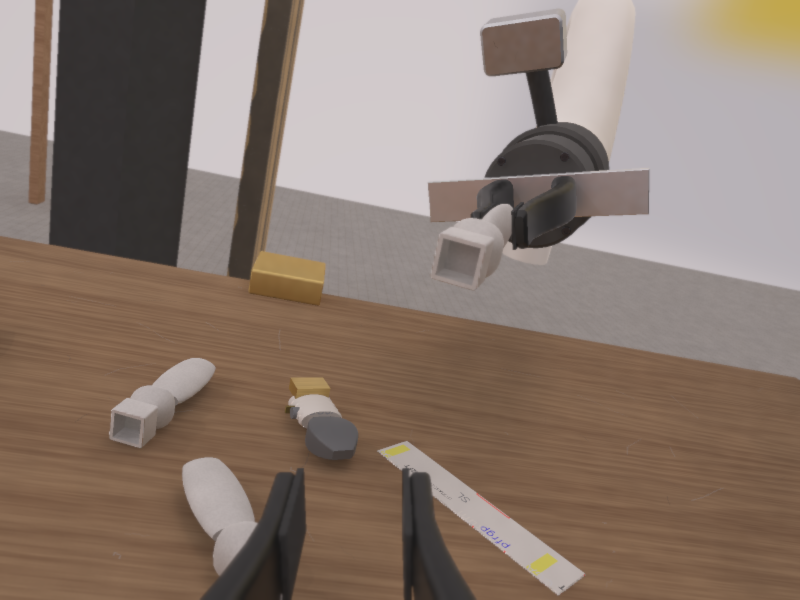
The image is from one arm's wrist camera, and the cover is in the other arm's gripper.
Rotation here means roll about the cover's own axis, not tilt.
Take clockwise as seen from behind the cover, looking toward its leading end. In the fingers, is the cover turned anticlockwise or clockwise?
anticlockwise
